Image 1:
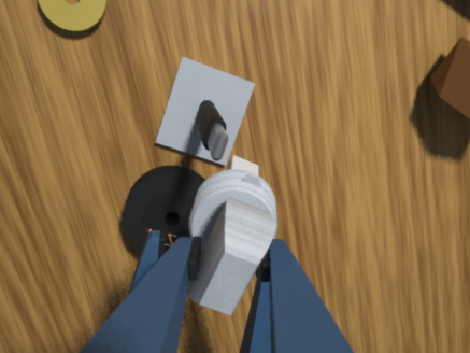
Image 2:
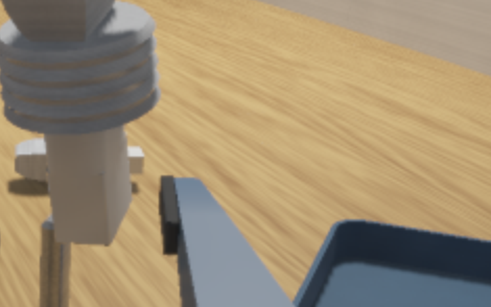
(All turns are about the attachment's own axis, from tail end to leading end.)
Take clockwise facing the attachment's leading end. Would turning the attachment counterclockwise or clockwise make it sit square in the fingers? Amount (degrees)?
clockwise, 23.0 degrees
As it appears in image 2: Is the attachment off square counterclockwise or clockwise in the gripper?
clockwise
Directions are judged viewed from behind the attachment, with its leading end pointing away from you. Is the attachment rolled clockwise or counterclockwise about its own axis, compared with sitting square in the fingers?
clockwise
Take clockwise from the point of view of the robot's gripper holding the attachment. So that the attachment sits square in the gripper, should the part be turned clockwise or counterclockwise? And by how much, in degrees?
counterclockwise, 23.0 degrees
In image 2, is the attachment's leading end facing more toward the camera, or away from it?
away
